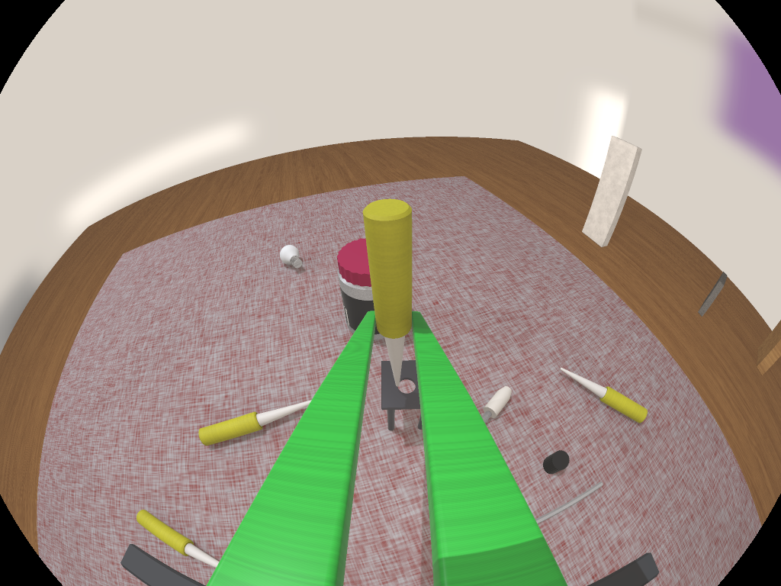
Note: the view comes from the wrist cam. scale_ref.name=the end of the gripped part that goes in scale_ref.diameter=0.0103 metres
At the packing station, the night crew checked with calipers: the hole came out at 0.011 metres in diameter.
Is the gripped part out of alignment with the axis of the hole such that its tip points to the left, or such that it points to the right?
right

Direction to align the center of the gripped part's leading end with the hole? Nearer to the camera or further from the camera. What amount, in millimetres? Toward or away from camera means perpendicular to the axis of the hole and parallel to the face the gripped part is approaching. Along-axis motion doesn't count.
3.1 mm further
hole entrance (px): [406, 385]
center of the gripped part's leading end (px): [397, 385]
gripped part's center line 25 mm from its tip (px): [396, 361]
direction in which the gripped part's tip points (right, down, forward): [0.05, 0.74, 0.67]
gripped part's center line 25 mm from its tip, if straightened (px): [398, 362]
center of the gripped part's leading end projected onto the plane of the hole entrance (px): [397, 389]
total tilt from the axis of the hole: 2.7°
